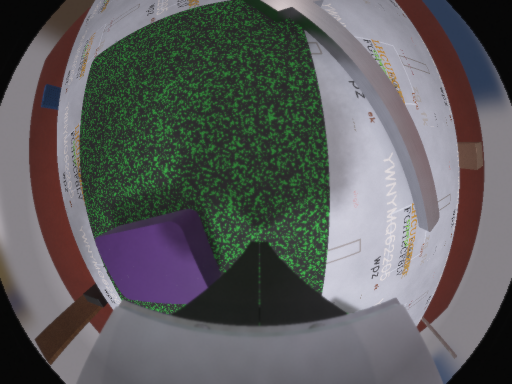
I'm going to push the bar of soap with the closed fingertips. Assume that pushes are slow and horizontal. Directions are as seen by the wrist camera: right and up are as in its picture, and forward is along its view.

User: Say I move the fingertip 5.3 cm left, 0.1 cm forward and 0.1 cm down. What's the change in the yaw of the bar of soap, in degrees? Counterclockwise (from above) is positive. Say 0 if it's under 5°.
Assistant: 9
